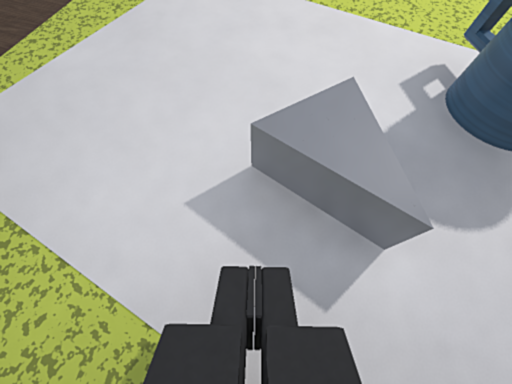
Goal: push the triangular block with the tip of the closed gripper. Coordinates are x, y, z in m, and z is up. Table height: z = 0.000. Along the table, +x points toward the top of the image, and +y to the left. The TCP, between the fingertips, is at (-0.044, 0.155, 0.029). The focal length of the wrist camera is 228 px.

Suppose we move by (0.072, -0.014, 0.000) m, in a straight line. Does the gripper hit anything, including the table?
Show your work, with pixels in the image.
Path of the gripper's tip: (254, 281) to (281, 139)
Height above the table: 0.029 m to 0.029 m
After 0.053 m, a finger hits the triangular block at (303, 156).
Answer: Yes.

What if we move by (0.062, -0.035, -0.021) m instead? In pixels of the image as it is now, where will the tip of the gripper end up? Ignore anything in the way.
(311, 175)
